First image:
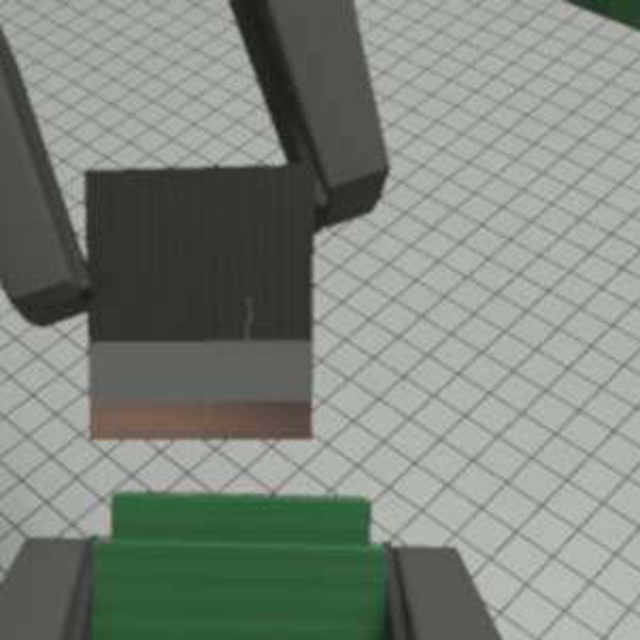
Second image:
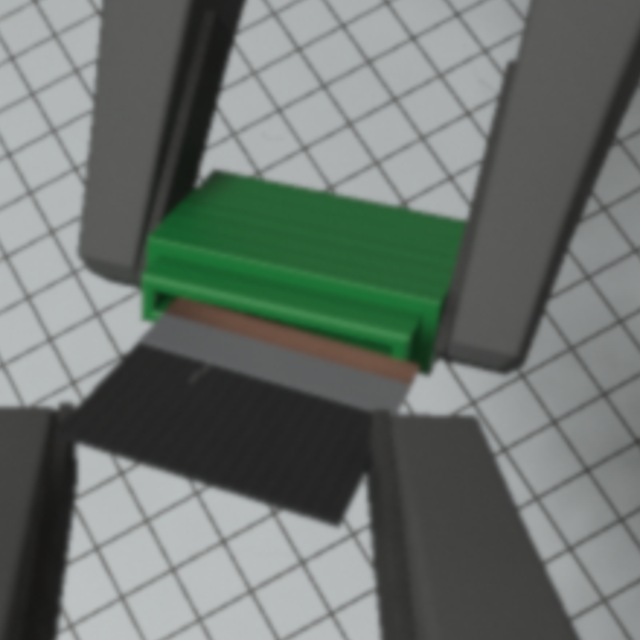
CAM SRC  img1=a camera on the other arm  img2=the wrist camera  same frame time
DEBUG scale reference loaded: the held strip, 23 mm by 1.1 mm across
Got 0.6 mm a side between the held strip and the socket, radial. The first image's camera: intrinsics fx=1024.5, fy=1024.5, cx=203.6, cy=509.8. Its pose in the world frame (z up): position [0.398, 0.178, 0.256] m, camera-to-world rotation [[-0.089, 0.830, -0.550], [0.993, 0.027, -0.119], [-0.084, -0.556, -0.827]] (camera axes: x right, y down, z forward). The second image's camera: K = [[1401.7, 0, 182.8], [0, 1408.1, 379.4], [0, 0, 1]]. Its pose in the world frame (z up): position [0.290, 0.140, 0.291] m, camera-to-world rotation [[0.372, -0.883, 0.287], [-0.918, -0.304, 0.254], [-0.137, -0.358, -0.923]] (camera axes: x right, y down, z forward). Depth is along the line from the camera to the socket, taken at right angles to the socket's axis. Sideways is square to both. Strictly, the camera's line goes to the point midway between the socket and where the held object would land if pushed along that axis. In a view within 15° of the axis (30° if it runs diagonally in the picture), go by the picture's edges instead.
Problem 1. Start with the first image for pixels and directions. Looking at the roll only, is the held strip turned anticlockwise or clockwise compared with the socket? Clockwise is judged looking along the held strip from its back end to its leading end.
Clockwise
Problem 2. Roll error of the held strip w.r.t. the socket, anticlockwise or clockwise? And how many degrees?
4 deg clockwise
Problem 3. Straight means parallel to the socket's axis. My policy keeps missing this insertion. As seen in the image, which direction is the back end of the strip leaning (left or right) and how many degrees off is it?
Left, 2 degrees
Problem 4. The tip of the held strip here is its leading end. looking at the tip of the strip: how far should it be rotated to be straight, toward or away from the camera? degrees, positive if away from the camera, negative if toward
-5°
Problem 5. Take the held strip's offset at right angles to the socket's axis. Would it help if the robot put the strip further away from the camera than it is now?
Yes
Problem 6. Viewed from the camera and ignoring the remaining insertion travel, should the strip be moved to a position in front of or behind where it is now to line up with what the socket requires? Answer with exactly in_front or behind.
behind
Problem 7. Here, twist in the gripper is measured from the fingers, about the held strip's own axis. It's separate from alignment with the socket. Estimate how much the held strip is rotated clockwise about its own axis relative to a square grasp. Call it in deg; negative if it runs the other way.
+8
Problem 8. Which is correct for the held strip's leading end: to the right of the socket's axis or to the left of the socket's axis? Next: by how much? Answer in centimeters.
0.44 cm left
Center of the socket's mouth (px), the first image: (241, 494)
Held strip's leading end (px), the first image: (200, 440)
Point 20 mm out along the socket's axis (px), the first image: (245, 305)
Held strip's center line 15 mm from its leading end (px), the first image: (199, 291)
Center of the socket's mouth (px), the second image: (269, 329)
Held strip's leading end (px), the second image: (295, 335)
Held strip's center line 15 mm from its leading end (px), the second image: (243, 407)
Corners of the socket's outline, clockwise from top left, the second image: (154, 292), (392, 348), (389, 369), (153, 312)
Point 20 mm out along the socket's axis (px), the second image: (191, 438)
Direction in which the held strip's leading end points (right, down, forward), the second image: [0.35, -0.42, 0.84]
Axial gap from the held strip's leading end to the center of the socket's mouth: 0.57 cm
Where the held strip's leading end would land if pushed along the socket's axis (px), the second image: (314, 307)
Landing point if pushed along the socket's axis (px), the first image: (199, 494)
